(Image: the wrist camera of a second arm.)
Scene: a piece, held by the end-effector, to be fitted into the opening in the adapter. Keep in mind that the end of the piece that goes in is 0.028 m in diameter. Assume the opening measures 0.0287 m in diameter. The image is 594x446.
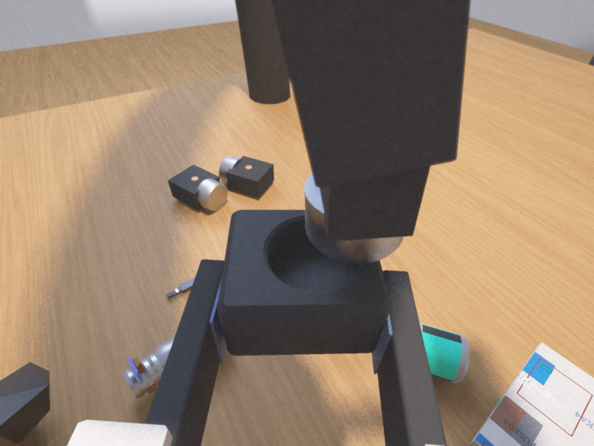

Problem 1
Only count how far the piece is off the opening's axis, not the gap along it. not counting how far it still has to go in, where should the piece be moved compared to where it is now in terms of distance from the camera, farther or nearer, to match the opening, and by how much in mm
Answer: nearer, 5 mm
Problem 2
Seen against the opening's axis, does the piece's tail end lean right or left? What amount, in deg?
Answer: Left, 4°
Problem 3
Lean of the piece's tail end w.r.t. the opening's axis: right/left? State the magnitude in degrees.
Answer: Left, 4°
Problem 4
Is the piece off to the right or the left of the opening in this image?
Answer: The right
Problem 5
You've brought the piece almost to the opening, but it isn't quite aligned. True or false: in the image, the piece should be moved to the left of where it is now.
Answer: True
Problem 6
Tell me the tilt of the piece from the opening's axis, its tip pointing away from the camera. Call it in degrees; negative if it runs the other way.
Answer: -2
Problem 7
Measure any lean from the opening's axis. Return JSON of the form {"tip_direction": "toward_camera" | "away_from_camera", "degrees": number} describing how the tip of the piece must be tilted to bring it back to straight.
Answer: {"tip_direction": "away_from_camera", "degrees": 2}
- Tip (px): [353, 229]
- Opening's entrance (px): [315, 250]
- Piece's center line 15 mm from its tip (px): [357, 187]
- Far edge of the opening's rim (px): [321, 217]
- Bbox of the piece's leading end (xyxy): [307, 201, 400, 263]
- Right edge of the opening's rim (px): [364, 257]
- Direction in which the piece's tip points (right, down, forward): [0.03, 0.75, 0.66]
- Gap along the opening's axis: 0.6 cm
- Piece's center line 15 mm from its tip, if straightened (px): [361, 188]
